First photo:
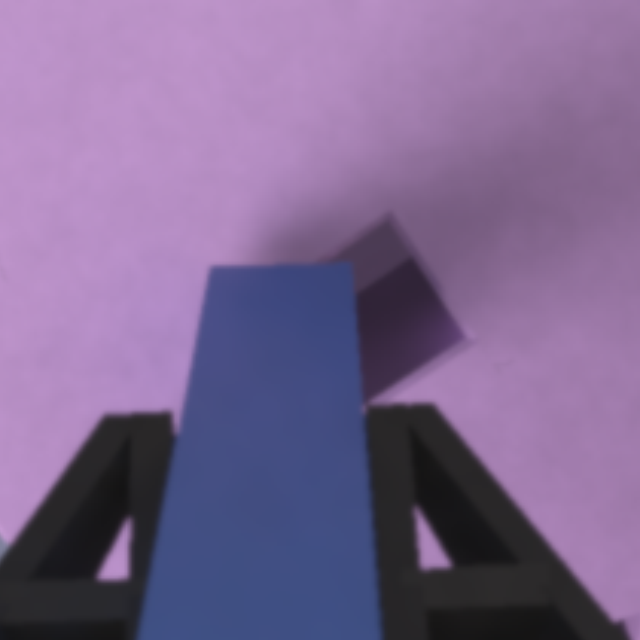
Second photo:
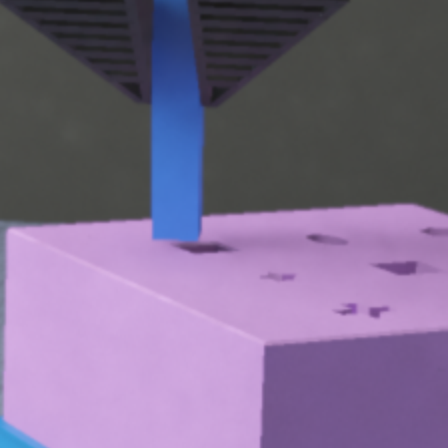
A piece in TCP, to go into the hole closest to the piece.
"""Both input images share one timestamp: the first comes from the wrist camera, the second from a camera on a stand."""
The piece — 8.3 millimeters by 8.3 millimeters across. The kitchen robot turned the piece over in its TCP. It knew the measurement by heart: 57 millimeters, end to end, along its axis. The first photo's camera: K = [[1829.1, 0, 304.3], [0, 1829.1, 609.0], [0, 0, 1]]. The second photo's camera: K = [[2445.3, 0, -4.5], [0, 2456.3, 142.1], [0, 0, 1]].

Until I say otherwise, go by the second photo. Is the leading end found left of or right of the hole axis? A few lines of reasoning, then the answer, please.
Leading end at (177, 235), hole at (205, 247)
Gap along the axis ≈ 2.0 mm
Pushed straight in, it lands at (176, 246)
Its miss has a component of 28.4 px left
Scale that way ≈ 5.55 px/mm
Offset = 28.4 / 5.55 = 5.1 mm
Answer: left
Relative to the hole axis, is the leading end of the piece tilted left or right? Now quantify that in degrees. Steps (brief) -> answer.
Leading end at (177, 235)
30 mm back along its center line: (177, 70)
If it were straight, that would be at (182, 69)
The difference has a component of 4.6 px left
At about 5.61 px/mm, that's 4.6 / 5.61 = 0.8 mm
Its tail end leans asin(0.8 / 30) = 2° that way, so its leading end points right
Answer: right, 2°
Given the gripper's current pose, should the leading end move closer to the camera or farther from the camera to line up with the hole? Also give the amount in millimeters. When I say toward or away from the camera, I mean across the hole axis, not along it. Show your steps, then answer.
The second photo: leading end at (177, 235), hole at (205, 247)
The first photo: leading end at (282, 333), hole at (367, 321)
Let g be the gap along the axis, d the offset away from the second photo's camera, and s the offset to the right in the second photo
s ≈ -5.1 mm
In the second photo it looks 2.0 mm out along the axis: 0.98 g + 0.19 d = 2.0
In the first photo it looks -0.4 mm out along the axis: 0.26 g - 0.96 d + 0.1 s = -0.4
Solving: g = 2.0 mm, d = 0.4 mm
Answer: closer, 0.4 mm
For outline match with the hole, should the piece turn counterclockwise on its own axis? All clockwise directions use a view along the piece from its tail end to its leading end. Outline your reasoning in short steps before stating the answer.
Across its leading end, its midline runs from (154, 234) to (199, 236)
Matched to the hole, that would run from (156, 237) to (197, 233)
So it's rolled about 33° clockwise
Answer: yes
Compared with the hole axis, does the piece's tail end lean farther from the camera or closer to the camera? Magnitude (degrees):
closer, 2°
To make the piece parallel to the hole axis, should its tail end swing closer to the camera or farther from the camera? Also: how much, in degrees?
farther, 2°
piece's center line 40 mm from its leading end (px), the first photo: (268, 633)
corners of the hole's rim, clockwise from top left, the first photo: (267, 304), (388, 220), (467, 339), (348, 418)
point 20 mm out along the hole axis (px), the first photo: (388, 423)
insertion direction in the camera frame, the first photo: [-0.02, -0.40, 0.92]
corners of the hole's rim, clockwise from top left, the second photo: (172, 244), (214, 241), (237, 250), (195, 253)
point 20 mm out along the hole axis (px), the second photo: (208, 137)
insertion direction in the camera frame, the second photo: [-0.02, 0.99, 0.15]
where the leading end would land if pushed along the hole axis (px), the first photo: (282, 324)
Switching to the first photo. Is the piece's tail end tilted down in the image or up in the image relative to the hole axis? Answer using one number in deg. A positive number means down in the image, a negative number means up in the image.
+2
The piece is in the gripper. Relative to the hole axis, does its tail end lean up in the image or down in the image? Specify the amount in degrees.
down, 2°
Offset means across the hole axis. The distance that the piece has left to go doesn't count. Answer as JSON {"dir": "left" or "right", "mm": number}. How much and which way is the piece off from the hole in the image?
{"dir": "left", "mm": 5.1}
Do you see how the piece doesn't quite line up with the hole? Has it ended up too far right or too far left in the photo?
It's ended up too far left.
